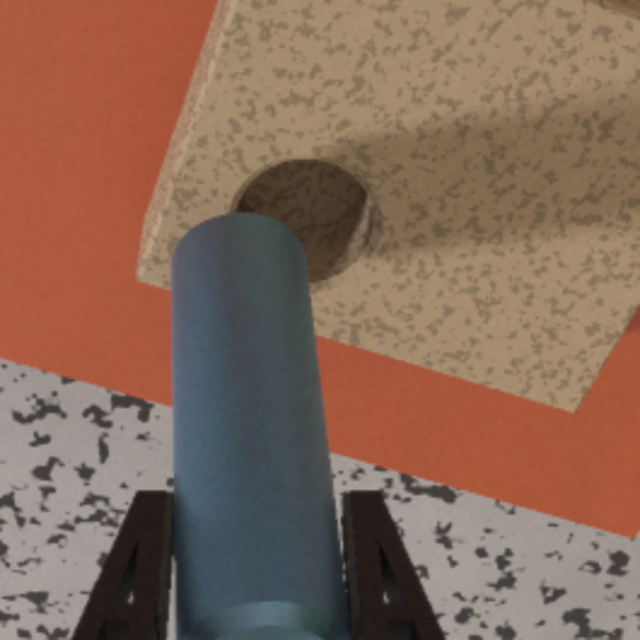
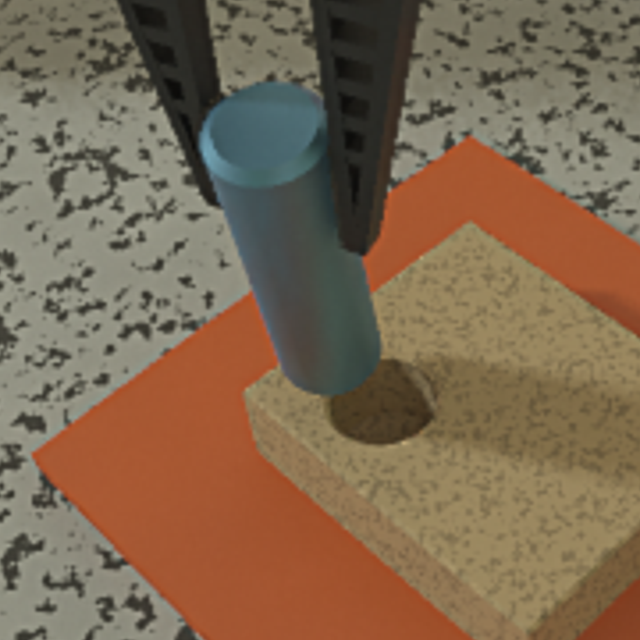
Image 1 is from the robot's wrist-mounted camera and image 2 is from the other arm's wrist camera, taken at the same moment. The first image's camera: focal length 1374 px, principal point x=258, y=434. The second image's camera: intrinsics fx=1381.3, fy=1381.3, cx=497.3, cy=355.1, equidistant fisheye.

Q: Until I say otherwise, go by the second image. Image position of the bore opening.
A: x=382, y=397
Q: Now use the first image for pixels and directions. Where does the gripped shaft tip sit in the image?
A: x=238, y=259
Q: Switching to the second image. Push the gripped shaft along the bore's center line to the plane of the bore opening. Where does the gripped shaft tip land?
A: x=336, y=382
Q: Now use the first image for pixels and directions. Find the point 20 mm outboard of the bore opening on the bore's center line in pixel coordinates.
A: x=307, y=288
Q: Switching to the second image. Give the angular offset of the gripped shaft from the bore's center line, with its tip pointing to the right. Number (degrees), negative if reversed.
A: +3
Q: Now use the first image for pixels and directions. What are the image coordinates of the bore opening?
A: x=304, y=226
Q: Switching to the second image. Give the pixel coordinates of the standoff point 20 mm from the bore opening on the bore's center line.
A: x=374, y=336
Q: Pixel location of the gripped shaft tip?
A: x=331, y=353
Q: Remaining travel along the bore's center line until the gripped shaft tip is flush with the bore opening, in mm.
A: 9.9 mm
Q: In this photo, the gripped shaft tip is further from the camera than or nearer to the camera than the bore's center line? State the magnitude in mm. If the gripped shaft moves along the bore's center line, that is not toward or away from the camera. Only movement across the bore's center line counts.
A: further, 5.6 mm
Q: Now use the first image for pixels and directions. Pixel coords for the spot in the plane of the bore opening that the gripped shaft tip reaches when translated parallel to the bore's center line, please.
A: x=238, y=229
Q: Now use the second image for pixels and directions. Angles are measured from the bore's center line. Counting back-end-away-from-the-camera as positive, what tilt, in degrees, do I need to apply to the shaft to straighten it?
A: 10 degrees
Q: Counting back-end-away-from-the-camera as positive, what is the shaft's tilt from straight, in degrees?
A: -10 degrees
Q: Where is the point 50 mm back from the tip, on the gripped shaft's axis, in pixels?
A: x=291, y=219
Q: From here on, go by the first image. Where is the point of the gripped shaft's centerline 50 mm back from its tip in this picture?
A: x=254, y=497
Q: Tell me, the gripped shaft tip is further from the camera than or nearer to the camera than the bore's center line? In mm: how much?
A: further, 0.4 mm
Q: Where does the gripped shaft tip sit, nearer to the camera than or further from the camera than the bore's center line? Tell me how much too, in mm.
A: further, 0.4 mm
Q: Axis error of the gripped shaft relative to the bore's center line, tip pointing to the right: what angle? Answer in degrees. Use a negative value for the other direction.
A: -3
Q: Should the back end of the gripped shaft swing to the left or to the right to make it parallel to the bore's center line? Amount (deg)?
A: left, 3°
